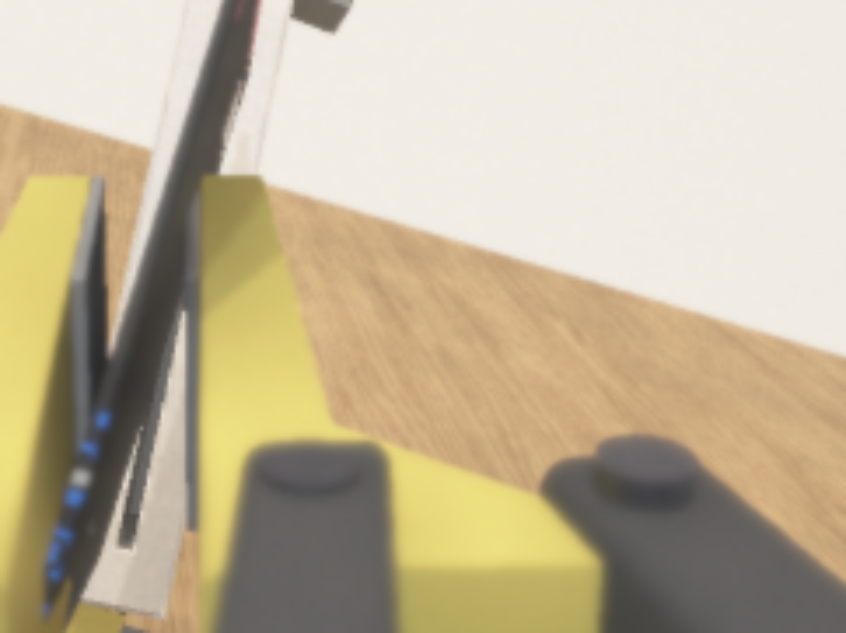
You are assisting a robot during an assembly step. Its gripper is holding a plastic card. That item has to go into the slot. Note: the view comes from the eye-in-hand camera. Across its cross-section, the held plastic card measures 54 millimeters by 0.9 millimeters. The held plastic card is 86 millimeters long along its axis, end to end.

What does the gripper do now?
Twist the plastic card 5 degrees counterclockwise, as seen from its back end. Then slide it straight in.
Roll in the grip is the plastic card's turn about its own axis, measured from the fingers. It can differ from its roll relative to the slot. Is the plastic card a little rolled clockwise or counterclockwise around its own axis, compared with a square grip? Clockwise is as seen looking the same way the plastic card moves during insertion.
clockwise
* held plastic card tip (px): (172, 310)
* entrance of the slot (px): (174, 311)
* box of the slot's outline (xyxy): [116, 84, 229, 546]
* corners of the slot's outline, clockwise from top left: (214, 84), (229, 87), (132, 546), (116, 543)
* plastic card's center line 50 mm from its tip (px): (159, 301)
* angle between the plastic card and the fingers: 23 degrees
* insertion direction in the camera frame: [-0.03, 0.13, 0.99]
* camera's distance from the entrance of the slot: 18.5 cm
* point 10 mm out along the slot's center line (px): (172, 310)
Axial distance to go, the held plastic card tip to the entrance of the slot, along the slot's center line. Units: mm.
Unclear from nearly end-on: probably 0 to 16 mm. A side view would help.
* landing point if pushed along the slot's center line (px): (174, 311)
